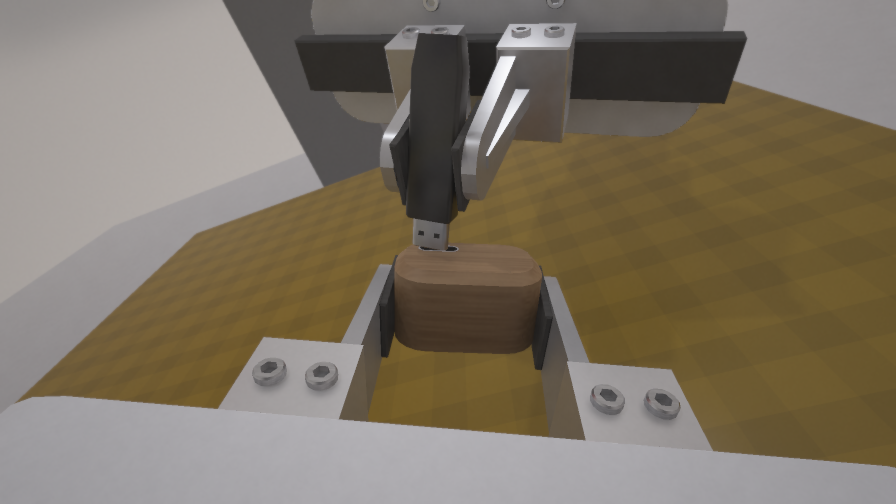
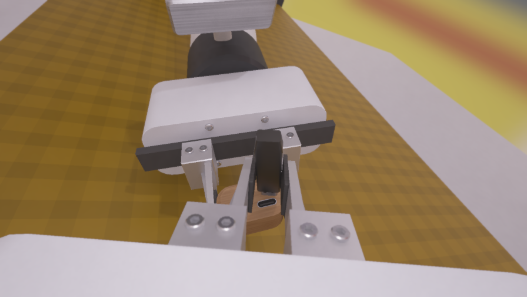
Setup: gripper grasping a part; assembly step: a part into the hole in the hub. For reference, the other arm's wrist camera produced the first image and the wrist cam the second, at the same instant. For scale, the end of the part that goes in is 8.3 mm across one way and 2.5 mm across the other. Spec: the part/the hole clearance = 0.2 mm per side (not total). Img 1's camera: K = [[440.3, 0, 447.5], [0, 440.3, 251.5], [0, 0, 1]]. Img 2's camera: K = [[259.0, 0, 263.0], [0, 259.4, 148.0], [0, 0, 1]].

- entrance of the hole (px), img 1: (438, 248)
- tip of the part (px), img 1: (430, 246)
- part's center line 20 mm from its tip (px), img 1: (435, 157)
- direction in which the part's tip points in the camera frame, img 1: [-0.07, 0.92, 0.38]
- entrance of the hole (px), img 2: (266, 202)
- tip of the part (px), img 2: (269, 193)
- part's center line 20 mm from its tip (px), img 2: (268, 170)
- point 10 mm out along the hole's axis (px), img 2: (267, 192)
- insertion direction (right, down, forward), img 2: [0.00, 0.60, 0.80]
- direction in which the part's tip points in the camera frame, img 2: [0.02, 0.60, 0.80]
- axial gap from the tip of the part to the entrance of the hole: 1.8 mm
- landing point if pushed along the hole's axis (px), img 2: (268, 195)
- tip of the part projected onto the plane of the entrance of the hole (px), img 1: (429, 254)
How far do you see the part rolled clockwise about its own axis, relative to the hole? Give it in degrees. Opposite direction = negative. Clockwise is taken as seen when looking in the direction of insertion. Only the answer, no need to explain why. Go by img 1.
19
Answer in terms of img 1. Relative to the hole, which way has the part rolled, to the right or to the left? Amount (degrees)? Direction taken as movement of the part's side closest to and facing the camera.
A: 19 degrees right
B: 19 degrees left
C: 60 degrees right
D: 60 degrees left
B
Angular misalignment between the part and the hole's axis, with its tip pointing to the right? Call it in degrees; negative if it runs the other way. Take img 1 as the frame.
-1
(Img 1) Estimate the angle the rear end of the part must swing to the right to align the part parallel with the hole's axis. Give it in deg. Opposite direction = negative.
-1
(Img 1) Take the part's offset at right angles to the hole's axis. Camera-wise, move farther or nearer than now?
Farther
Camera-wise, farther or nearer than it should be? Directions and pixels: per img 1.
Nearer
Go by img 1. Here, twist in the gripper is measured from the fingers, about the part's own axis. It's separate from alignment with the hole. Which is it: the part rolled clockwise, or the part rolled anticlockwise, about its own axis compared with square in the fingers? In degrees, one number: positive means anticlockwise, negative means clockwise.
0
